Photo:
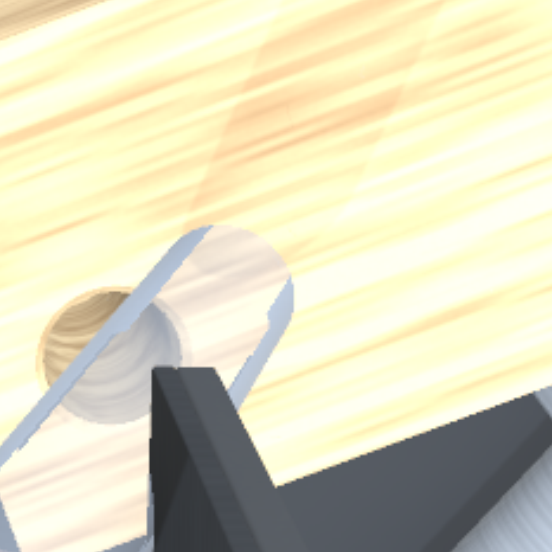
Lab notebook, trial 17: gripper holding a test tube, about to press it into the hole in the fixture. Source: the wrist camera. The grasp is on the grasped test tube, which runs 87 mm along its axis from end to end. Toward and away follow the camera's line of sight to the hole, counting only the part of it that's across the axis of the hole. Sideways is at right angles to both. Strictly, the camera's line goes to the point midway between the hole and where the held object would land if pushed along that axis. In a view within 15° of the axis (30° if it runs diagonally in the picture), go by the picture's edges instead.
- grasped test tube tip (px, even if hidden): (227, 288)
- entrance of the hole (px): (114, 361)
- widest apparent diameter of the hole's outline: 140 px
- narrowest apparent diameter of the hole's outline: 132 px
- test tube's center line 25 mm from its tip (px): (170, 368)
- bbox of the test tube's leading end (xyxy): [166, 229, 289, 347]
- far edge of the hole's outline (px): (149, 418)
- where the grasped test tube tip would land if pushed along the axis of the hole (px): (215, 272)
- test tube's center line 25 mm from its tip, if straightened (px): (292, 376)
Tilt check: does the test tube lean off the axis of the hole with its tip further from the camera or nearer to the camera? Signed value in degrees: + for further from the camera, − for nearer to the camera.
+14
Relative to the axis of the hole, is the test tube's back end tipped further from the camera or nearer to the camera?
nearer
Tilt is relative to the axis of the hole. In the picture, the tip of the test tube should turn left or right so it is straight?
left
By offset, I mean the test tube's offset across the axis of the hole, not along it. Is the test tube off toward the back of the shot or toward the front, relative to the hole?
Toward the front
